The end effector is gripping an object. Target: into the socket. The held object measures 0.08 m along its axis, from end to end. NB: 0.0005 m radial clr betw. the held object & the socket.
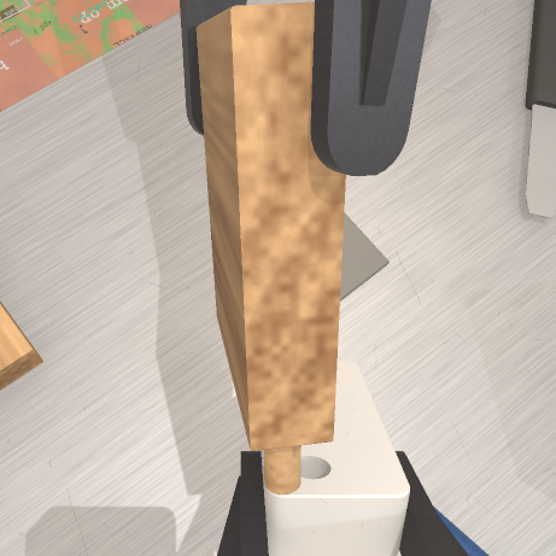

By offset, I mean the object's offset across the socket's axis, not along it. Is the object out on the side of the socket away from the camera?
No

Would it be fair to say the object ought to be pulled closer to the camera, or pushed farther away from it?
pushed

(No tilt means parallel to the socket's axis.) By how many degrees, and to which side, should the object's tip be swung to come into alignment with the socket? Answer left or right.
3 degrees, left

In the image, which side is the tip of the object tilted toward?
Right

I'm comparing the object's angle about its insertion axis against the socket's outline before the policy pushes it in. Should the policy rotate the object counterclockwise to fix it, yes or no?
No.

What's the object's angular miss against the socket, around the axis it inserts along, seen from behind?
7 degrees counterclockwise

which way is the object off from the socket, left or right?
left

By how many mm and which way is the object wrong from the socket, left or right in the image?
8.4 mm left

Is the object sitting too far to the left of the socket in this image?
Yes

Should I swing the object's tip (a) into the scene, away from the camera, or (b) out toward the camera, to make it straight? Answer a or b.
b

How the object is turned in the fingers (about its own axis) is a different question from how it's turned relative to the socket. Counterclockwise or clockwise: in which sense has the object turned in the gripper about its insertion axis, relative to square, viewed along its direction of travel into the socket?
Clockwise

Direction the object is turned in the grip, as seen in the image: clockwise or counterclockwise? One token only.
clockwise

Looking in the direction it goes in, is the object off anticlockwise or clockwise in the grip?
clockwise
